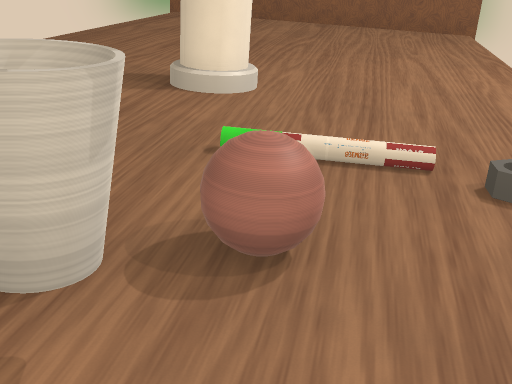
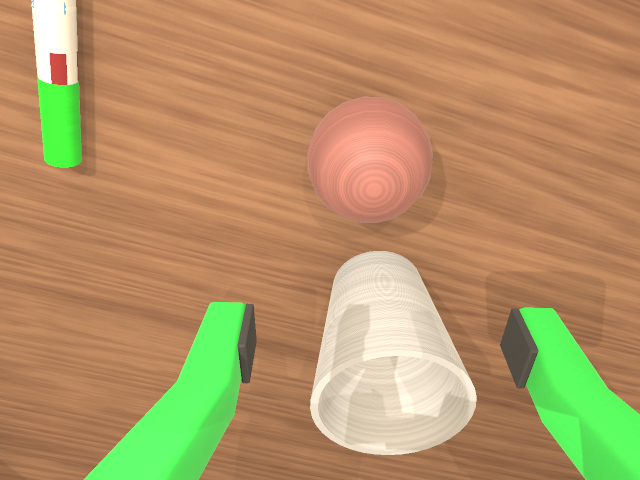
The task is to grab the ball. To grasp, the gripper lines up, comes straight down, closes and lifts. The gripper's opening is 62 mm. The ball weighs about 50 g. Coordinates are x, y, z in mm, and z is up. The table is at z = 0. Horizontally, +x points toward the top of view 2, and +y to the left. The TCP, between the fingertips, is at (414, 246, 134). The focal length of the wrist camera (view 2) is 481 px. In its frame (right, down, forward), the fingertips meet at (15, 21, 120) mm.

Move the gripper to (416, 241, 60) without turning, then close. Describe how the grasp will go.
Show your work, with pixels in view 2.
Open fingertips: (291, 179) and (457, 182)
Their height above the table: 60 mm
Way in: clear.
Between the pads: nothing. They close 6 mm short of it.
Answer: The fingers miss it, and close on air.
